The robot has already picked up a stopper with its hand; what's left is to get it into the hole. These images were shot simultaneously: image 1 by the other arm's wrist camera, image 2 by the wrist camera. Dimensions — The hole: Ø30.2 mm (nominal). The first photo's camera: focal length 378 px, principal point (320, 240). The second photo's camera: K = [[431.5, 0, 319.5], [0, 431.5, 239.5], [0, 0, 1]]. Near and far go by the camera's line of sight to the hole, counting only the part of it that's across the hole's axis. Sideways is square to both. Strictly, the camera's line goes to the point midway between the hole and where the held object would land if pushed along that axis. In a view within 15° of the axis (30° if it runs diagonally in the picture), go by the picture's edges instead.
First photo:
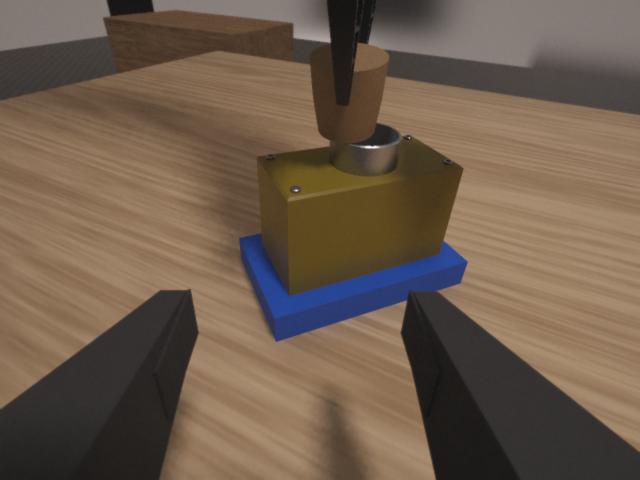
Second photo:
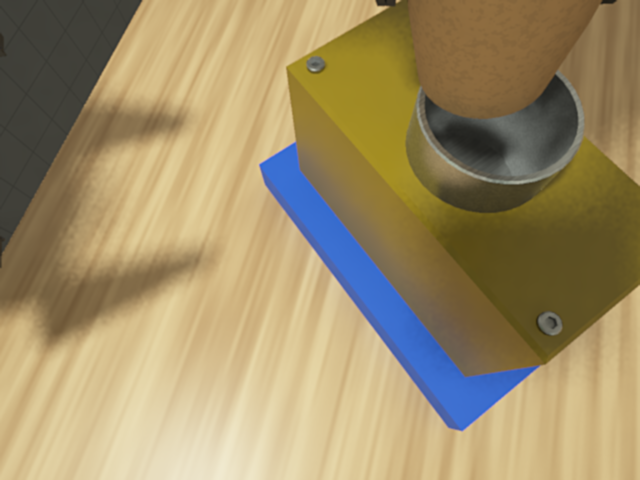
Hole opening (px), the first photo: (366, 132)
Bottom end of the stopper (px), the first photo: (346, 128)
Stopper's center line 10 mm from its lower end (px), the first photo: (347, 107)
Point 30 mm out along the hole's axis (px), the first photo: (373, 62)
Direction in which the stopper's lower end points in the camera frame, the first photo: [0.01, 0.71, 0.71]
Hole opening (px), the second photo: (500, 108)
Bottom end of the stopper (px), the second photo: (482, 65)
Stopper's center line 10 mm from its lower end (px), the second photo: (491, 25)
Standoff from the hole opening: 2.2 mm
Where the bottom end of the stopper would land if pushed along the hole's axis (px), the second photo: (479, 73)
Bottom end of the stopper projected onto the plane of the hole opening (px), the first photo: (345, 133)

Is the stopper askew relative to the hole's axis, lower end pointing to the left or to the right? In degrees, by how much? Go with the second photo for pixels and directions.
8° right

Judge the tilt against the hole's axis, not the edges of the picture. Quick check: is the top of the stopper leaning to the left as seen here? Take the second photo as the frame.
Yes.

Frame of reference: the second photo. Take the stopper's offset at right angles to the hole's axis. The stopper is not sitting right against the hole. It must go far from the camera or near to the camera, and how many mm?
Near to the camera, by 6.3 mm.

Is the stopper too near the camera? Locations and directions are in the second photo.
No

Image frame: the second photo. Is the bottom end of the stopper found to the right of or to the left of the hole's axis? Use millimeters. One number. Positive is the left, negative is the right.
7.1

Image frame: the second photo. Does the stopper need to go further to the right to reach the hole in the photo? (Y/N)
Y

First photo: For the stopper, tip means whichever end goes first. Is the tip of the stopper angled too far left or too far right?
Too far right

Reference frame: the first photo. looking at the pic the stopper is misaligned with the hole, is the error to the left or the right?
to the left

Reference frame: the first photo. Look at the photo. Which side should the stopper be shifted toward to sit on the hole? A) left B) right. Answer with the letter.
B
